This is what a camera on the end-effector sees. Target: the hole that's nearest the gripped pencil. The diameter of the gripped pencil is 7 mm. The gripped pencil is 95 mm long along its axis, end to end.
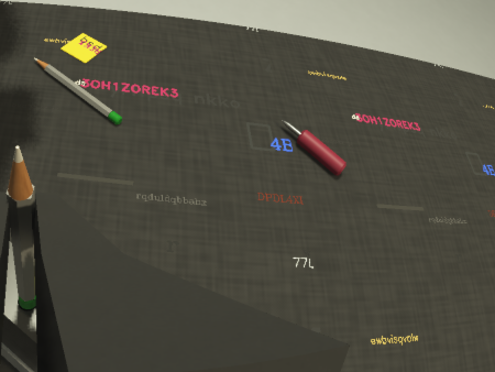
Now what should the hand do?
It's lined up and straight, so slide it straight in.

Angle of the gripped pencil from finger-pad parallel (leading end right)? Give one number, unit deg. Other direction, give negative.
3

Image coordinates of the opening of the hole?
(27, 301)

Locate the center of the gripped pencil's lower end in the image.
(28, 301)

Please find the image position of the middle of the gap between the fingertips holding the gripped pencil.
(22, 215)

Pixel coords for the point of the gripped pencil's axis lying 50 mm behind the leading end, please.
(24, 243)

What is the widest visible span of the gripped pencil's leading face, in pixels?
13 px

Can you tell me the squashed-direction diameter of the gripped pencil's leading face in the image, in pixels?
12 px

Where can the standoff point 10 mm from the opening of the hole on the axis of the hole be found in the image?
(27, 292)

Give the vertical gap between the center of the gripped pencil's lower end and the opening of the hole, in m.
0.0002 m

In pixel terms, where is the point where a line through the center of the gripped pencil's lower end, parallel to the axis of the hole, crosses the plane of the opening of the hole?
(28, 301)

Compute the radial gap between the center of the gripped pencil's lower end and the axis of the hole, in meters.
0.0001 m
